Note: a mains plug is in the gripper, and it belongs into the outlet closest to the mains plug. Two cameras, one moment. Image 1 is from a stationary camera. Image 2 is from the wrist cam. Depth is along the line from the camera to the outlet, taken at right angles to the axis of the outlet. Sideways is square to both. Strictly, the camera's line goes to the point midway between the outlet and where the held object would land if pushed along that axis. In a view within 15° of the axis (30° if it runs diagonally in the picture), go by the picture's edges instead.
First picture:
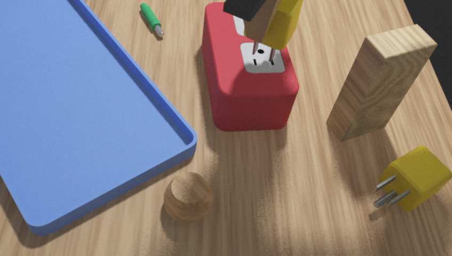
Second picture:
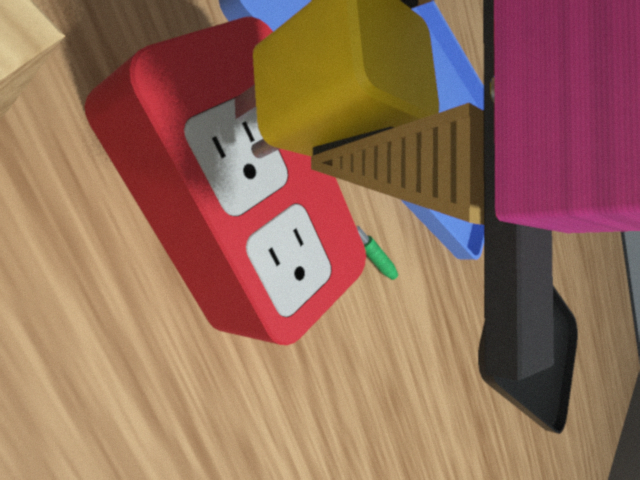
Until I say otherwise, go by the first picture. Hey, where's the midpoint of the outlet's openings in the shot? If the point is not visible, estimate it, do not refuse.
[262, 57]

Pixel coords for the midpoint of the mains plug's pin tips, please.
[266, 50]

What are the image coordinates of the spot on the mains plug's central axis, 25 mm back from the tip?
[270, 25]

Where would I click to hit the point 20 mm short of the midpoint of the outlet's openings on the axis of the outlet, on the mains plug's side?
[267, 35]

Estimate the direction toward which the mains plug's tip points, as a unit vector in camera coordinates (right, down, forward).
[-0.05, 0.51, 0.86]

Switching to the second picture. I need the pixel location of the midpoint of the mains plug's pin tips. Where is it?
[255, 132]

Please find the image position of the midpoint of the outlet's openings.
[241, 154]

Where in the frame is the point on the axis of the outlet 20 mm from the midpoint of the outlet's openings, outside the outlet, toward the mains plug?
[281, 142]

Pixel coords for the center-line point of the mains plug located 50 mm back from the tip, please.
[393, 52]

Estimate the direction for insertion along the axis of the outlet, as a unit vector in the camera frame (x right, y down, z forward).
[-0.70, 0.03, 0.72]

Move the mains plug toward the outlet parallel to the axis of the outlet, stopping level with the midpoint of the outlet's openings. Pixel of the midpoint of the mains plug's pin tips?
[234, 139]

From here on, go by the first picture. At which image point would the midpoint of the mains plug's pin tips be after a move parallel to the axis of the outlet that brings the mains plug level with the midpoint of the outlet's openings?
[263, 61]

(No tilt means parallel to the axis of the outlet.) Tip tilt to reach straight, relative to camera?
8° toward the camera.

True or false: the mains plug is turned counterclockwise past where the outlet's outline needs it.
False

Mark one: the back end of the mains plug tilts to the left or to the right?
left

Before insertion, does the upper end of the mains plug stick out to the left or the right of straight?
left

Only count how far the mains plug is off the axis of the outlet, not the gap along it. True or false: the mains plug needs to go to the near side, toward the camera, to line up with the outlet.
False

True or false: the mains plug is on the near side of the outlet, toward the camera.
True

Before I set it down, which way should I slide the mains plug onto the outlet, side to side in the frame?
Left

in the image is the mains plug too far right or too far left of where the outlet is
too far right
